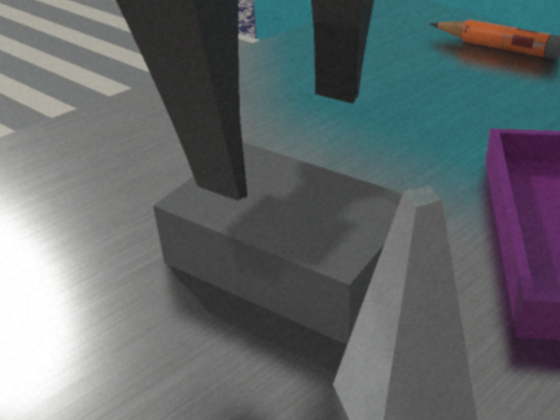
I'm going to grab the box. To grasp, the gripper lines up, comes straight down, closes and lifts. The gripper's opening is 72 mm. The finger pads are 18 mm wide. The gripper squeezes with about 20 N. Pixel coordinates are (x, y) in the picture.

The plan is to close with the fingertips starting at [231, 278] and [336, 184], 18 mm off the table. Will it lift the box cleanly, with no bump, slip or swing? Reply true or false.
true
